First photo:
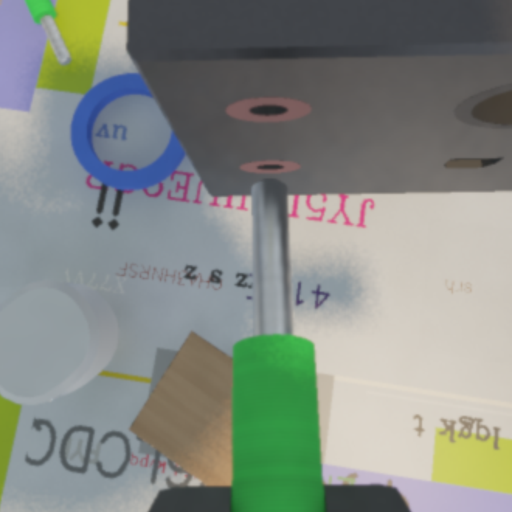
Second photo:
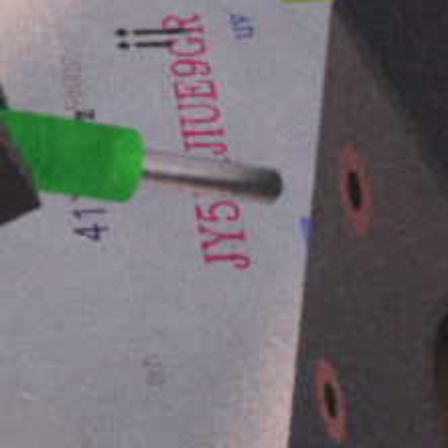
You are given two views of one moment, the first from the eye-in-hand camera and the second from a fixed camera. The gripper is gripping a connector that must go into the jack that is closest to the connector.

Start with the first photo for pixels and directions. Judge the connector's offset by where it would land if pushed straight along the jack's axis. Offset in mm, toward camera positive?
2.1 mm

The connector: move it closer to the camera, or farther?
Farther

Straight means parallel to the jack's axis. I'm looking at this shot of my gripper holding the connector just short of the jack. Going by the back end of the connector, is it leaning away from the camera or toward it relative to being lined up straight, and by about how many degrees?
Toward the camera, 21°

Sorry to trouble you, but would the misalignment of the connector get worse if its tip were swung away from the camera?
Yes

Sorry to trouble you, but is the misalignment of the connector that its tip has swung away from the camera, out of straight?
Yes
